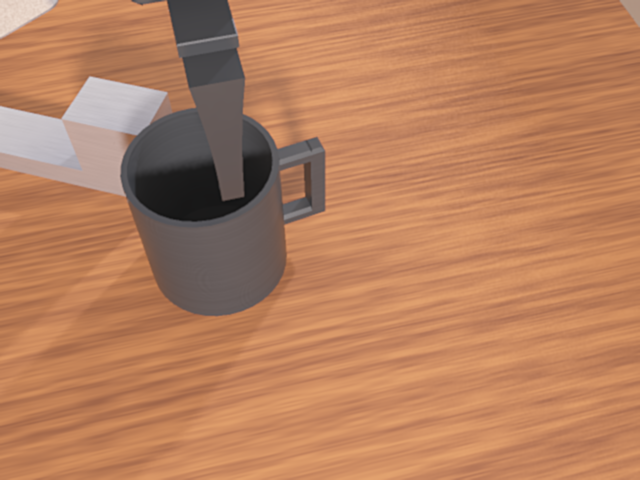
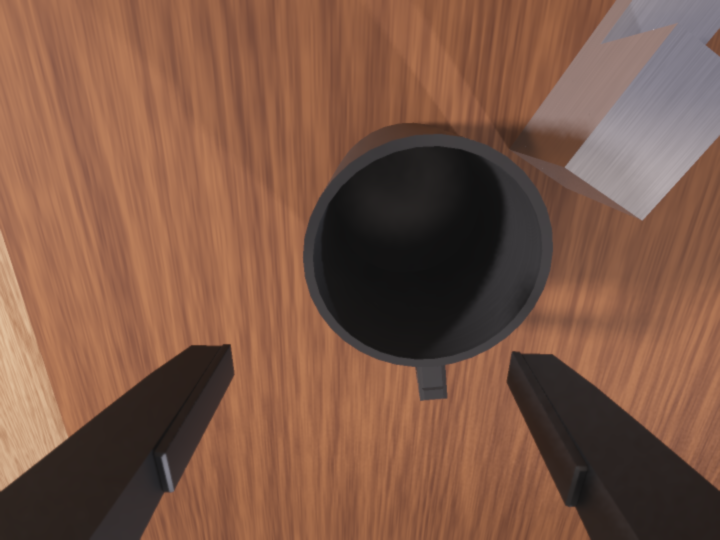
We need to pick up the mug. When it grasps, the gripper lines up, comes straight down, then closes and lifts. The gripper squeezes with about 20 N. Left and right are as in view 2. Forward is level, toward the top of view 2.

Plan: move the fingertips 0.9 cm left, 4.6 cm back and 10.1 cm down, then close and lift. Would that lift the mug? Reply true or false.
false

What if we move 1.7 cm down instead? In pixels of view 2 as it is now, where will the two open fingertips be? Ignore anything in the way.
[251, 326] and [490, 332]

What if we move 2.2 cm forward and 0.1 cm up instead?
[221, 279] and [522, 286]

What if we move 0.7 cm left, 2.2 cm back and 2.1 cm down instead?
[239, 378] and [455, 384]

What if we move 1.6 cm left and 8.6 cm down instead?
[259, 248] and [413, 251]

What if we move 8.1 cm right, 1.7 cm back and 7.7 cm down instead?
[475, 294] and [636, 298]

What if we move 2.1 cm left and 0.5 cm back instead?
[155, 372] and [422, 379]

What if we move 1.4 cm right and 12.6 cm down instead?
[333, 225] and [462, 227]
